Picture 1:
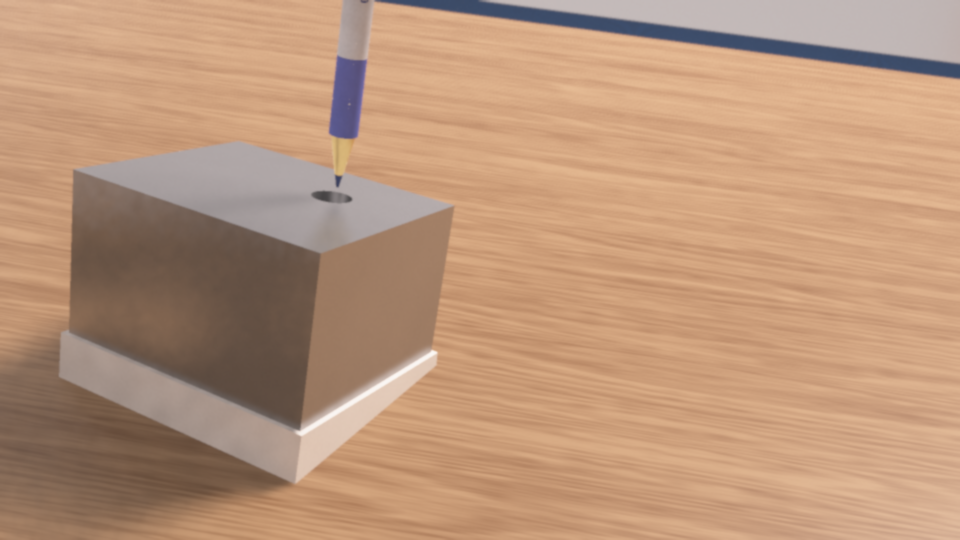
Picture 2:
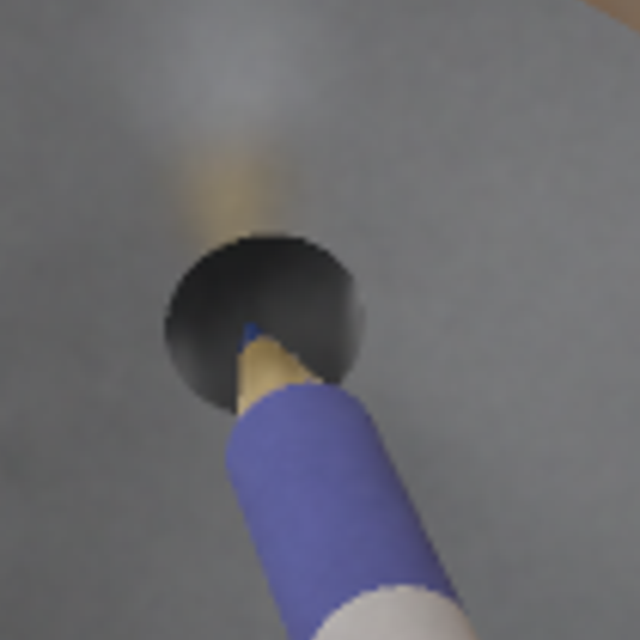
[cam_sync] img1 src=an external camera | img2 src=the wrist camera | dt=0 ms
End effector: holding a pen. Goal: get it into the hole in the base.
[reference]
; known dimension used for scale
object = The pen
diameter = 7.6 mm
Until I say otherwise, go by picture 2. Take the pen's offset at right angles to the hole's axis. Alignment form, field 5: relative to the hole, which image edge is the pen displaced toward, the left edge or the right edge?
Left edge

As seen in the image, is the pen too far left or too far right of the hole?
Too far left

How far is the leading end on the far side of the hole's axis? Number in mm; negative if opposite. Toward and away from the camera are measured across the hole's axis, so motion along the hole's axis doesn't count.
-1.3

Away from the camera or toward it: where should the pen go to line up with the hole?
Away from it

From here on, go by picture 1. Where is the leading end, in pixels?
(337, 186)

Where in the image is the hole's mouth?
(331, 196)

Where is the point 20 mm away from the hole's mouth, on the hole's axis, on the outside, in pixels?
(340, 122)

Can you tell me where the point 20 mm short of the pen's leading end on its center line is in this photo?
(345, 114)

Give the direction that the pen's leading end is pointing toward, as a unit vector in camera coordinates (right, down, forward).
[-0.16, 0.90, 0.41]

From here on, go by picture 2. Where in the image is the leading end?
(250, 329)

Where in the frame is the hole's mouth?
(265, 326)

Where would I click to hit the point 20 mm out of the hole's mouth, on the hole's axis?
(302, 497)

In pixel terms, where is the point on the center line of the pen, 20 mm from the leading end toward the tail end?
(323, 501)

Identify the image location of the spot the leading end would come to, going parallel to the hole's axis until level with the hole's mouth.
(245, 309)

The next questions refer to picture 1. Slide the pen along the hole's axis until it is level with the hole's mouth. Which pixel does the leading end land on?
(336, 196)

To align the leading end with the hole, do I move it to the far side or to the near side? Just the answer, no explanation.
near side

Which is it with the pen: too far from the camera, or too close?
Too far from the camera, 1.1 mm.
